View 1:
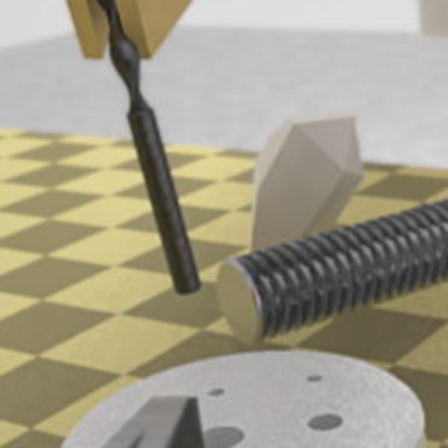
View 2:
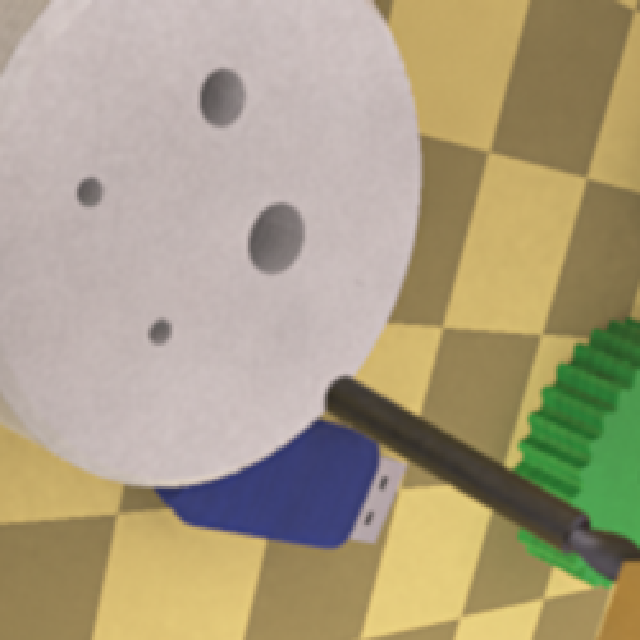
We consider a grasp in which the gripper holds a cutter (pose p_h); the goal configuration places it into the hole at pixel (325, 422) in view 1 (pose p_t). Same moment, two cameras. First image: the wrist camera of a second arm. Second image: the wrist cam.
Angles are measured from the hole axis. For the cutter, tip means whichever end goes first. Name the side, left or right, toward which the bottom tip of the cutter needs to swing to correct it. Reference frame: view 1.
left
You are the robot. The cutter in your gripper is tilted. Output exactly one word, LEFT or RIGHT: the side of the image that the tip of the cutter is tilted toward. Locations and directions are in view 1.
RIGHT
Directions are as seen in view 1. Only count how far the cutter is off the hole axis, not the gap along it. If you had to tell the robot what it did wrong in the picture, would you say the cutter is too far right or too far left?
I'd say it's too far left.
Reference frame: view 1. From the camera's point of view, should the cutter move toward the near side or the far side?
Toward the near side.
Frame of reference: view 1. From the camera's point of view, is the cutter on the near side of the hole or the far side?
The far side.
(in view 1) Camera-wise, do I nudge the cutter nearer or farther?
nearer
